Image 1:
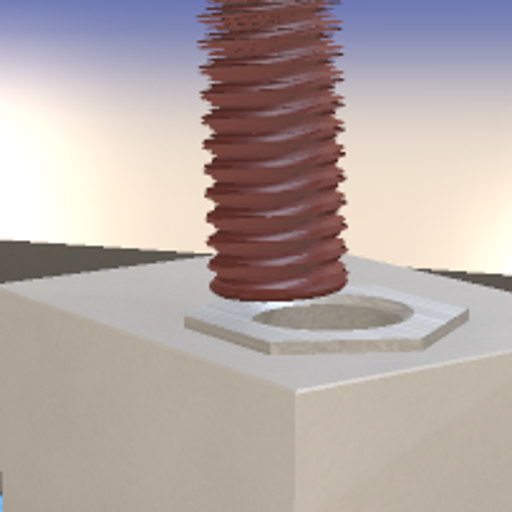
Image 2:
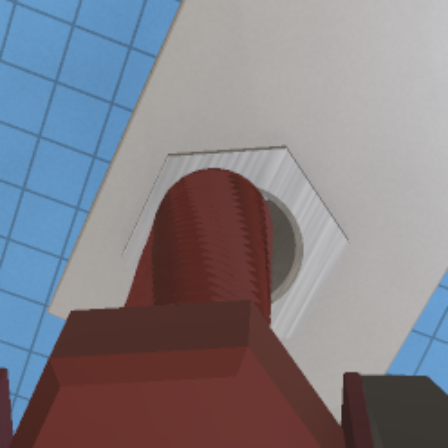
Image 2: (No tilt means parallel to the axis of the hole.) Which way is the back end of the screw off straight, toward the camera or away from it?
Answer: Toward the camera, by 2°.
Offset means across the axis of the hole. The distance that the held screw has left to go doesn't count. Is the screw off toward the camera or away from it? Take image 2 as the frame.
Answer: toward
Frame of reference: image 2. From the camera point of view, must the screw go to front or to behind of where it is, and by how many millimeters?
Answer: To behind, 5.7 mm
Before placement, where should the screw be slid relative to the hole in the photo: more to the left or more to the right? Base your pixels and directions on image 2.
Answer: It should be slid more to the right.
